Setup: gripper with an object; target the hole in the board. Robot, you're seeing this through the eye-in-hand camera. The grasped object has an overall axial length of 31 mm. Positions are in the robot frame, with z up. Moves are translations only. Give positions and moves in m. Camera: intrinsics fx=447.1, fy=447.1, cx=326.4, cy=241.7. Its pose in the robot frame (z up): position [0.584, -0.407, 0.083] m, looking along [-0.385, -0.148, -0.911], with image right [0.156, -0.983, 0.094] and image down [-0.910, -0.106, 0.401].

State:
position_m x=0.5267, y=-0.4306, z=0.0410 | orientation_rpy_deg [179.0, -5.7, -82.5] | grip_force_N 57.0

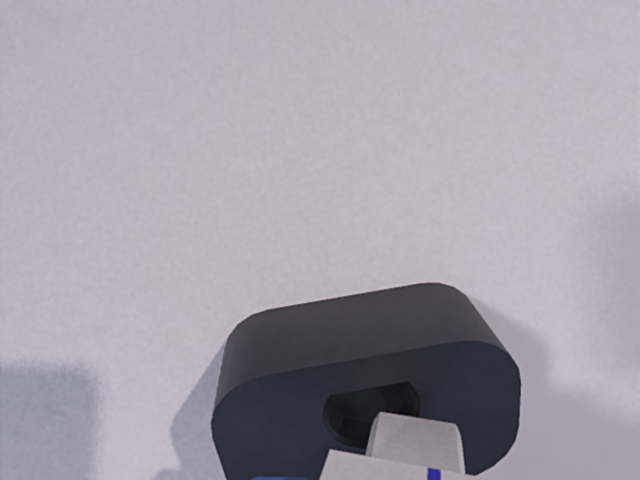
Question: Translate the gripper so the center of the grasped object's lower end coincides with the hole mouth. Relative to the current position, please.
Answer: x=0.0016, y=0.0074, z=-0.0048

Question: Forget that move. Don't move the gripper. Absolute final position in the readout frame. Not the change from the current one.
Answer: x=0.5267, y=-0.4306, z=0.0410
